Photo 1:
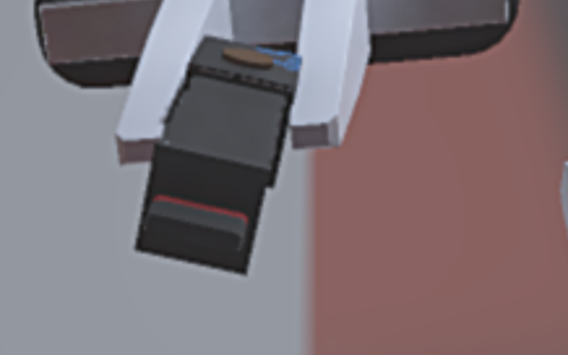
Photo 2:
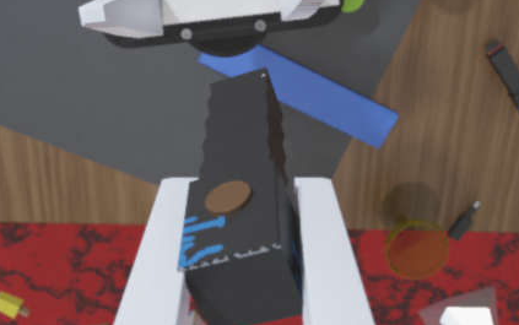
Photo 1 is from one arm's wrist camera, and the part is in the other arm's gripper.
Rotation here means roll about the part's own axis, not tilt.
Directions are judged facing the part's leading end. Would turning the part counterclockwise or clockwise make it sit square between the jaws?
counterclockwise
